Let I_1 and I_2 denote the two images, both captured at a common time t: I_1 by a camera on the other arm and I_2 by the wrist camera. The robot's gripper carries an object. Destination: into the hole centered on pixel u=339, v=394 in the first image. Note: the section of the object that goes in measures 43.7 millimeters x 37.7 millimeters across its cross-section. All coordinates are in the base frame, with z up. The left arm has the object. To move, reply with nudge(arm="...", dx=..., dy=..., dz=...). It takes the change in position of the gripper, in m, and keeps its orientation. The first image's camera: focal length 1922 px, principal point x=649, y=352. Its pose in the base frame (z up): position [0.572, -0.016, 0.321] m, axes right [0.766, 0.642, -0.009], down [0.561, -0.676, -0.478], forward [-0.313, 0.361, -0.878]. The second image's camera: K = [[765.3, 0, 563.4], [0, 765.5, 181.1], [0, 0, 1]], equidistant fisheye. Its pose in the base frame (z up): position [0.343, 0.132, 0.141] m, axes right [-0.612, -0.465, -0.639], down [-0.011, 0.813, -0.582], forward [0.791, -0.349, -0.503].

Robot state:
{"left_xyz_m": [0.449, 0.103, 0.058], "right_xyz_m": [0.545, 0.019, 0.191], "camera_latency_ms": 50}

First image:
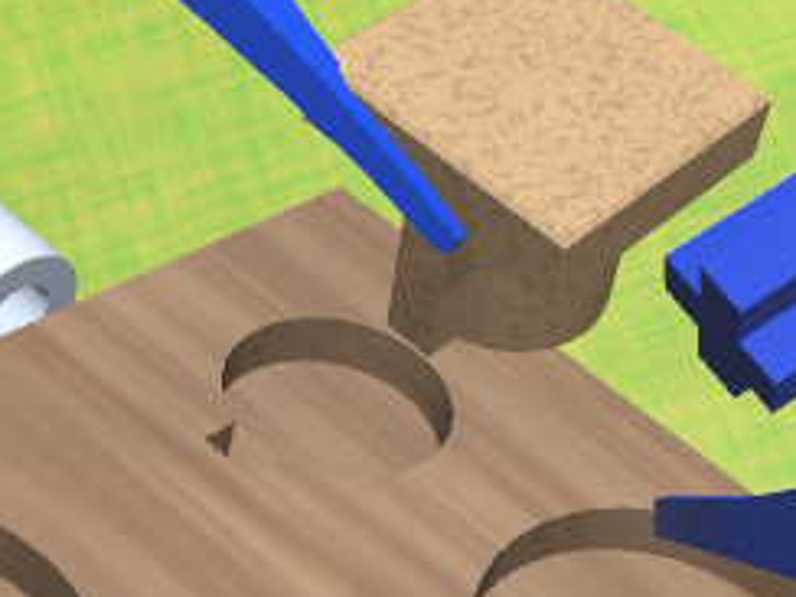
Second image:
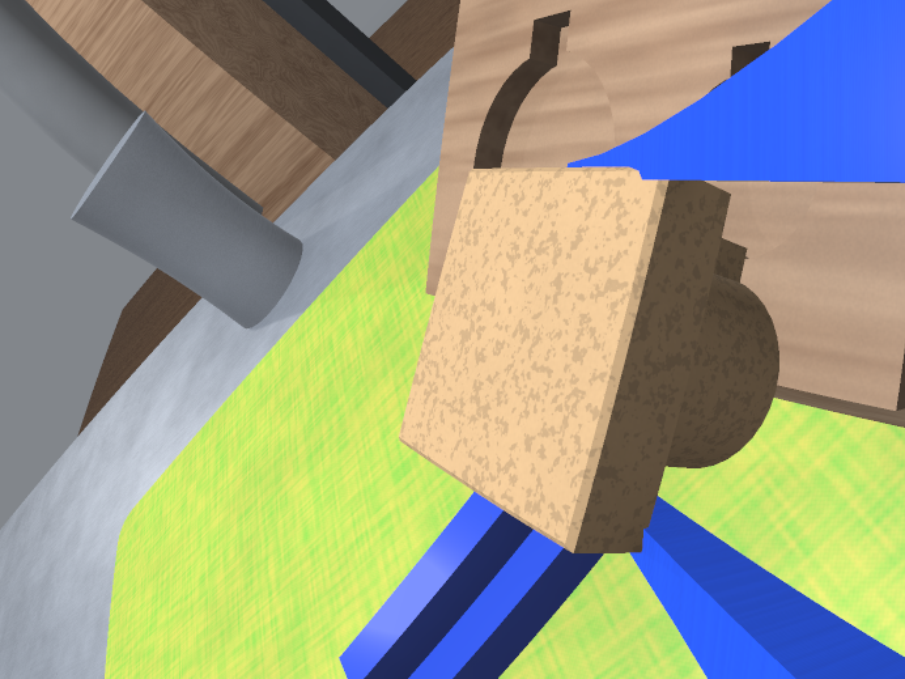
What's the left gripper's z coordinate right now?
0.058 m
